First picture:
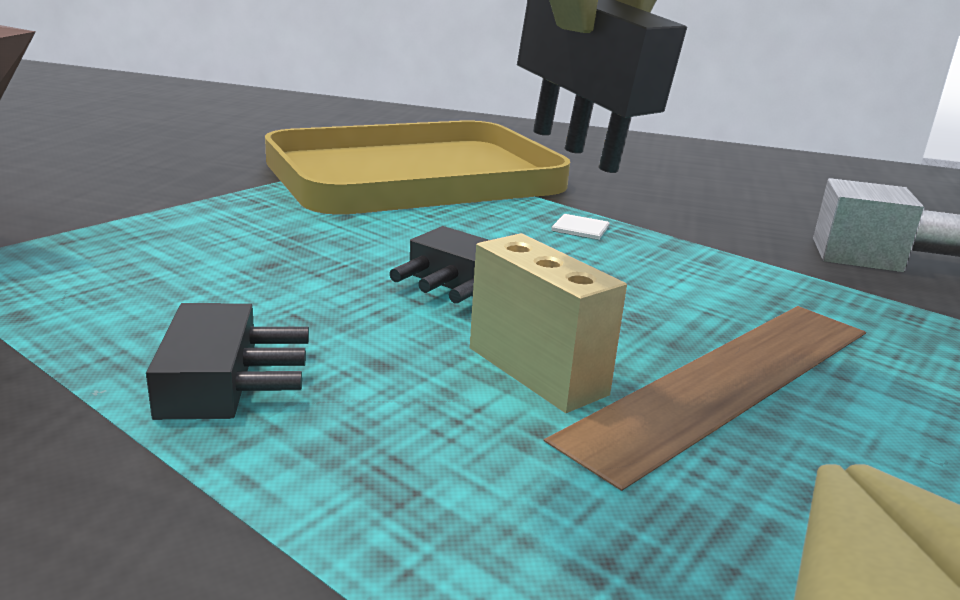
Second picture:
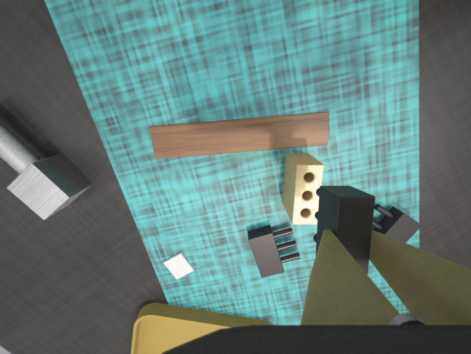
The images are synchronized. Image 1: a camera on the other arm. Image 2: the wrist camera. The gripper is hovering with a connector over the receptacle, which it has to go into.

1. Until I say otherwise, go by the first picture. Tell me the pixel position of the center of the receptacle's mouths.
[548, 261]

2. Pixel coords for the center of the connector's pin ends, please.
[573, 149]

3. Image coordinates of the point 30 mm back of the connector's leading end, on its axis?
[600, 25]

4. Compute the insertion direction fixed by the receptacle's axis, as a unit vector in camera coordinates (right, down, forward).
[-0.06, 0.91, 0.42]

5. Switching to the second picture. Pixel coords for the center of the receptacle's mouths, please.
[307, 196]

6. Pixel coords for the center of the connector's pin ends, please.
[319, 215]

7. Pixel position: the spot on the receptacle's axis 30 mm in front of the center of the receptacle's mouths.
[324, 218]

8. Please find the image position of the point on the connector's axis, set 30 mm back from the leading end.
[347, 240]

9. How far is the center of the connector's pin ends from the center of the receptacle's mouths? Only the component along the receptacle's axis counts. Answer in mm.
29.9 mm

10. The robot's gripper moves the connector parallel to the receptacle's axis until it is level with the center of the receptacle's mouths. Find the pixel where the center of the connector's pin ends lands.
[303, 193]

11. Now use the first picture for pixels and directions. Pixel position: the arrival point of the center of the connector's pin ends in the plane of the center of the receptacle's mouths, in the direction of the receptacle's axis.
[561, 262]

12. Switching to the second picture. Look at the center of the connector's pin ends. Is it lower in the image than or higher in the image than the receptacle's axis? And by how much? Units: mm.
Higher, 1.8 mm

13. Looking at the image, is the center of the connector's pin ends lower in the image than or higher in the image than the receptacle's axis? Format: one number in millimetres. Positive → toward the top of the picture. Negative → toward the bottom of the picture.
+1.8

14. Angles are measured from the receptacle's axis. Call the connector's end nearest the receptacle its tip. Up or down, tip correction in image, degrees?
Up 8.3°

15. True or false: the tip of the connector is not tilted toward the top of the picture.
True

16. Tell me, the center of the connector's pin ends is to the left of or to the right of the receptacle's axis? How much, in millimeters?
Left, 2.8 mm

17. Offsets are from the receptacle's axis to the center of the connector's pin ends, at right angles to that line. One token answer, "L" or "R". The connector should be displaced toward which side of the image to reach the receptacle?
R

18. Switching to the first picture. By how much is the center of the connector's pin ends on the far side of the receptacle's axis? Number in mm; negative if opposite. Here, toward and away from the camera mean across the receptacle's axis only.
+0.7
